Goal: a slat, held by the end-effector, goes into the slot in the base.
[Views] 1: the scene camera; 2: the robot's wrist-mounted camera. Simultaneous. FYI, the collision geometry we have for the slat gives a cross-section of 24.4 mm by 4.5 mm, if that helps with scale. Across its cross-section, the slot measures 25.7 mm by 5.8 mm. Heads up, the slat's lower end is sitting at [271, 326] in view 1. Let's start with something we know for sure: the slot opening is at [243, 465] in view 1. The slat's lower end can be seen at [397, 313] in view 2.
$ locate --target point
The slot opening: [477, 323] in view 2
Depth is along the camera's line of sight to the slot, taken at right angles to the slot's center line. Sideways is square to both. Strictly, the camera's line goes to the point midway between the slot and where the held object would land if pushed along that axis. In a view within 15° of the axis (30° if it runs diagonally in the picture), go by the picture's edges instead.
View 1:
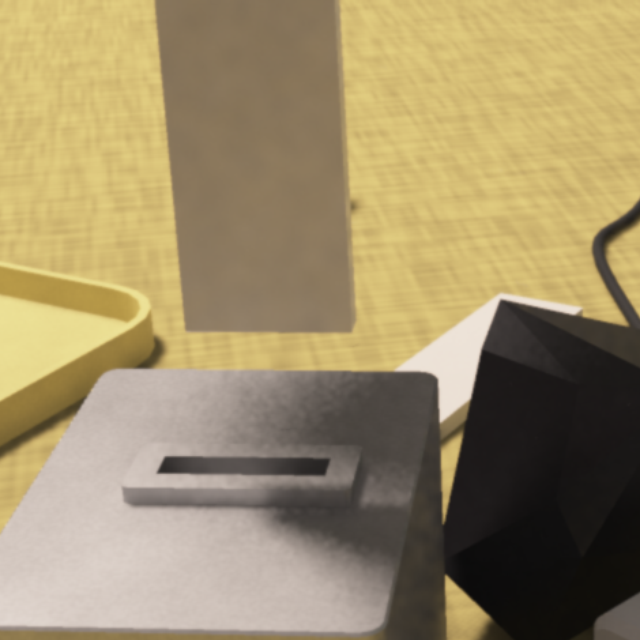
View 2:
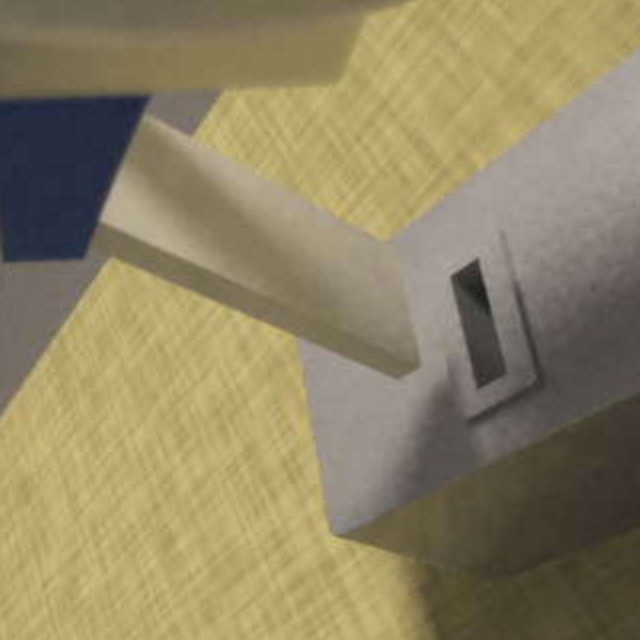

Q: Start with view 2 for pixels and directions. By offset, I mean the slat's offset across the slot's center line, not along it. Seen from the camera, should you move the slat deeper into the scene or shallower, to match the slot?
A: Deeper
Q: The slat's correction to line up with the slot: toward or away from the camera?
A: Away
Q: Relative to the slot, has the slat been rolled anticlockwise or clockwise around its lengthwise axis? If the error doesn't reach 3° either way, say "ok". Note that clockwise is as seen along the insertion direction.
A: ok
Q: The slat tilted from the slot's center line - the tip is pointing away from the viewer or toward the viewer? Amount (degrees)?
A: 0°
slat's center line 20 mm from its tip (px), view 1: [261, 196]
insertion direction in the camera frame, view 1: [0.02, 0.92, 0.39]
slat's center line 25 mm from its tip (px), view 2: [296, 264]
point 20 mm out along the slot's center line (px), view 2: [408, 288]
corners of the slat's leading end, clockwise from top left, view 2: [374, 264], [396, 248], [422, 366], [399, 380]
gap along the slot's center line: 23.3 mm
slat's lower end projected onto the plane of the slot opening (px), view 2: [479, 353]
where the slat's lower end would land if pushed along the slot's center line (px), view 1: [281, 469]
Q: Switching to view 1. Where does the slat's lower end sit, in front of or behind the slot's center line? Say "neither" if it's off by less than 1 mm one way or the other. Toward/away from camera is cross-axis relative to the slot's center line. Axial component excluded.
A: in front
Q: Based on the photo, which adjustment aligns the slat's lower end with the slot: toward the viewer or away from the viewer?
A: away
